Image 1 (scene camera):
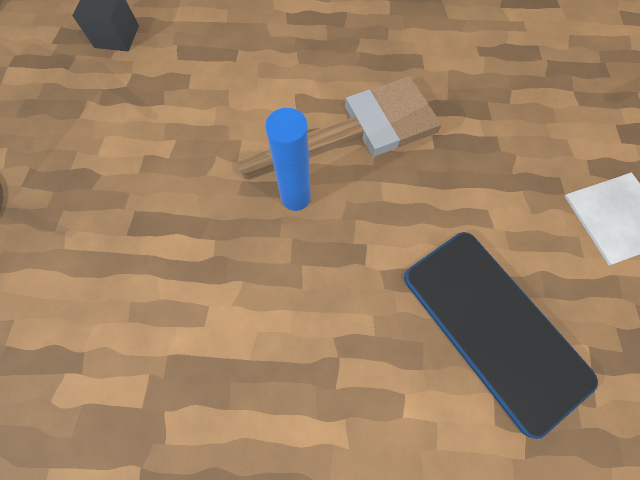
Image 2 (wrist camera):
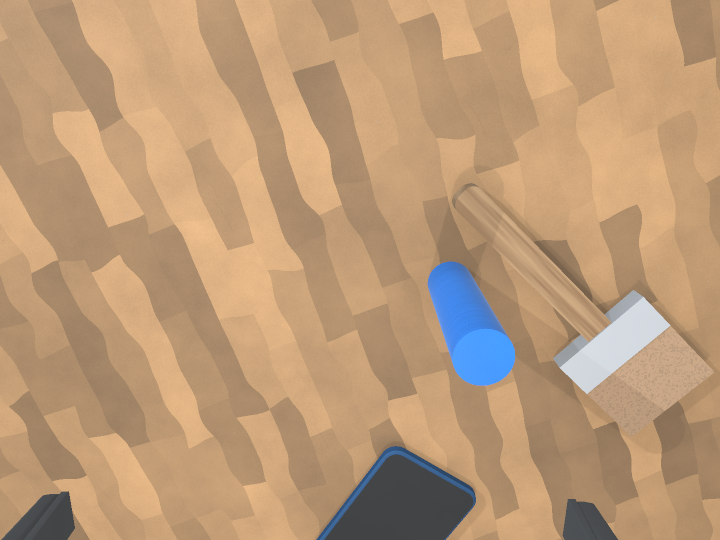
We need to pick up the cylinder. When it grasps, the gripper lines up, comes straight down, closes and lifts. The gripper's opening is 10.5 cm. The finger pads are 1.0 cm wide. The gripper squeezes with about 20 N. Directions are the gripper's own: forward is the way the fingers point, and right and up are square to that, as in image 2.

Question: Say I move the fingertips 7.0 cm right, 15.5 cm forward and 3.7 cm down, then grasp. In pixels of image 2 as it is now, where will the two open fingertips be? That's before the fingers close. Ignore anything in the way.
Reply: (379, 355) and (592, 358)

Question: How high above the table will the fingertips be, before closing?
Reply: 7.2 cm

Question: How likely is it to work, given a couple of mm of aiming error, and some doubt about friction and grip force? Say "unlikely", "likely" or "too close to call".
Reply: unlikely
